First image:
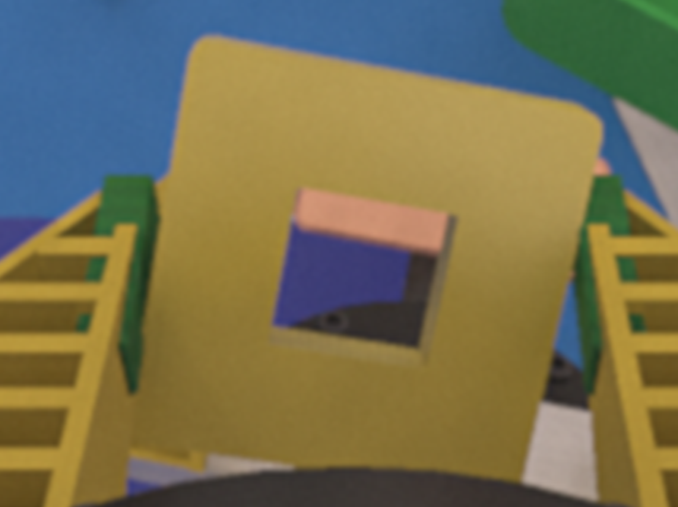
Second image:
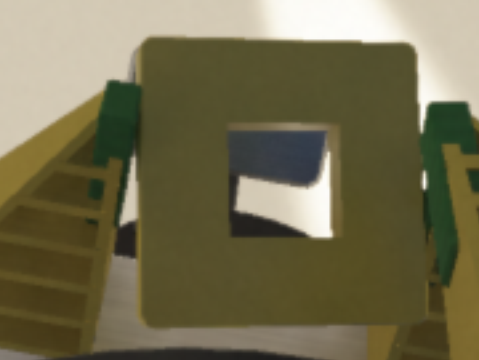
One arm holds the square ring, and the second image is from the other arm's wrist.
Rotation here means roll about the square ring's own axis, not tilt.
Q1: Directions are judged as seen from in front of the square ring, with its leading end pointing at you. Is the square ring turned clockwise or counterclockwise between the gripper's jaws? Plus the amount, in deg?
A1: Counterclockwise, 11°

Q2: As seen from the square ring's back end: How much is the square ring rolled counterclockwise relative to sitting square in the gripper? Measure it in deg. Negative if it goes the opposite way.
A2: -11

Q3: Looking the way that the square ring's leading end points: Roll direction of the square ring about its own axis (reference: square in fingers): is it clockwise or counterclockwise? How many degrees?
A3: Clockwise, 11°

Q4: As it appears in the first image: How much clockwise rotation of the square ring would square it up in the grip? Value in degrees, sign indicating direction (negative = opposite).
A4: -11
